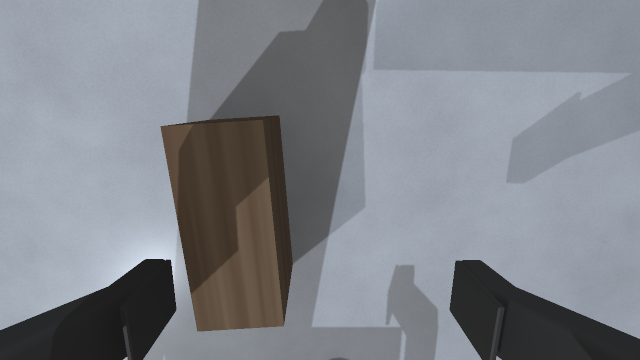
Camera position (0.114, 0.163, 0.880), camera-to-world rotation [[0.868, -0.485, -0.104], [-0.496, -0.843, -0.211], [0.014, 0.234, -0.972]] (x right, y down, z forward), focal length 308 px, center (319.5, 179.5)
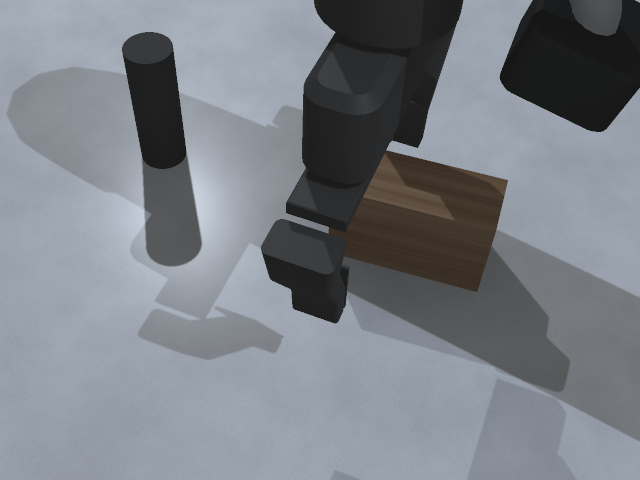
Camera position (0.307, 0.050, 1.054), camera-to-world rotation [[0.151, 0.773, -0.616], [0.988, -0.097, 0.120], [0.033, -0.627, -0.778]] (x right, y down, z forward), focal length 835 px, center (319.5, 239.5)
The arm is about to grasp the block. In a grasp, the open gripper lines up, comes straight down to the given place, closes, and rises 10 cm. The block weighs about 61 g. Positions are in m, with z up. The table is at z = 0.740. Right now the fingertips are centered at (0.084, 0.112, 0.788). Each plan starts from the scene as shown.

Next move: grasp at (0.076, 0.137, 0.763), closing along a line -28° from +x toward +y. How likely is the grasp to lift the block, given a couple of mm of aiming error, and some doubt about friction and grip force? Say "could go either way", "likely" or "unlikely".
likely

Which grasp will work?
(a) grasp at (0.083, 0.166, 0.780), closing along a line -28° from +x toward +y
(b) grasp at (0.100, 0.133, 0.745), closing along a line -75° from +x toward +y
(a)

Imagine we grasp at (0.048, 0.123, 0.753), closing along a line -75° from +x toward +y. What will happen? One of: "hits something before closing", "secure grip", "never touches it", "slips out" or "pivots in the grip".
slips out

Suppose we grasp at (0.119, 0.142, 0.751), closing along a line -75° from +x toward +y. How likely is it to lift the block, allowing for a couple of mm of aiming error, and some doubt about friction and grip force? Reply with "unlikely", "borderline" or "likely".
unlikely

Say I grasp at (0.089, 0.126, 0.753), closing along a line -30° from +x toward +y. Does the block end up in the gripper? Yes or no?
Yes

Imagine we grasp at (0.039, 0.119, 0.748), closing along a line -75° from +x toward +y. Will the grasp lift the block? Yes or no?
No

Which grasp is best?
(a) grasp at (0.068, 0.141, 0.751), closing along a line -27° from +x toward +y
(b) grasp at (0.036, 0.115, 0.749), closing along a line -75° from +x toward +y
(a)

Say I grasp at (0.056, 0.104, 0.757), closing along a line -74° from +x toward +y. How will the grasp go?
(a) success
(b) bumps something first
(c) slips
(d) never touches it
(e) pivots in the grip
c

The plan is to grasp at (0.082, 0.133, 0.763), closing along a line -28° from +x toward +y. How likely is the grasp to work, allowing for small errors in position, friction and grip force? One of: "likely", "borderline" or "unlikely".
likely

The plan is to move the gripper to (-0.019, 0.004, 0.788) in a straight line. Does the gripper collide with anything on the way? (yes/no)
no

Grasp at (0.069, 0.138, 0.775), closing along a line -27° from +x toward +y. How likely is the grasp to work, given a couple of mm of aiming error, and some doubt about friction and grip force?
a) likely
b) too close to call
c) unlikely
a
